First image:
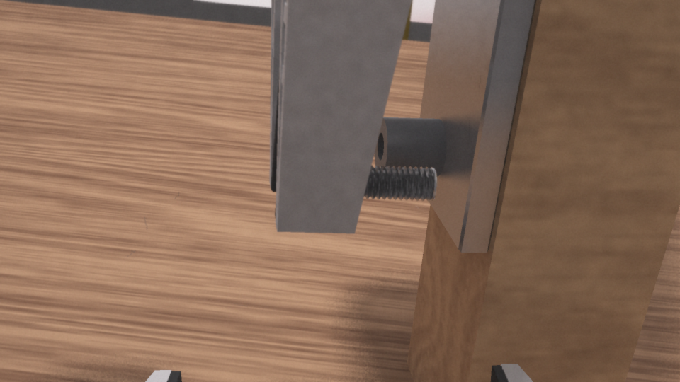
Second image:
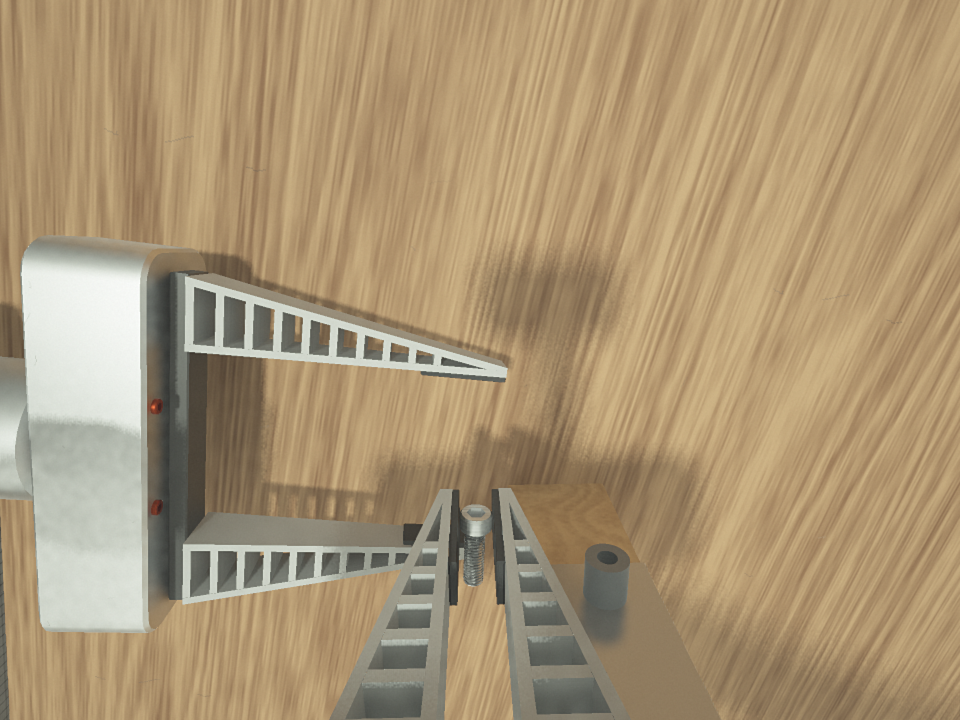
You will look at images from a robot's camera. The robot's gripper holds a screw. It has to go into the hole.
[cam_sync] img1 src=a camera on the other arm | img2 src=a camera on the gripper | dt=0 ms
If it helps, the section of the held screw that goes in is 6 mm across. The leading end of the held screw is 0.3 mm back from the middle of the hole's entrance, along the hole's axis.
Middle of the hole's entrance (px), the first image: (380, 146)
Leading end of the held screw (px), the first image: (433, 184)
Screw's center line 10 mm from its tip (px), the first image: (375, 182)
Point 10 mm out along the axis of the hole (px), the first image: (337, 145)
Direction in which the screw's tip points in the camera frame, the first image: [0.99, 0.03, 0.13]
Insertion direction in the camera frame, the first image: [0.98, 0.01, 0.17]
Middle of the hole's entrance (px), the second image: (607, 557)
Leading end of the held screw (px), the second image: (473, 579)
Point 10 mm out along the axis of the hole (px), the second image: (609, 529)
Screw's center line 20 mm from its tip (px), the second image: (475, 519)
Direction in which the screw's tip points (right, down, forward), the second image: [-0.04, 0.96, 0.29]
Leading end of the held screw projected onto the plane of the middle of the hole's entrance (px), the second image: (473, 580)
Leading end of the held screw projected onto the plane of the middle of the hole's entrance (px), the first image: (434, 184)
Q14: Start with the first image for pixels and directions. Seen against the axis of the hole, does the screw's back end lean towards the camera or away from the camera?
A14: Away
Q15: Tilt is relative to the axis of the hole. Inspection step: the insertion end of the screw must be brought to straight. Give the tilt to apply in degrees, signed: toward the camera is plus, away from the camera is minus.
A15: -2.8°
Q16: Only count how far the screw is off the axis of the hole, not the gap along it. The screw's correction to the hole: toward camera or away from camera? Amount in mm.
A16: Away from camera, 41.6 mm.
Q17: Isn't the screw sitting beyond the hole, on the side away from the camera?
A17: No
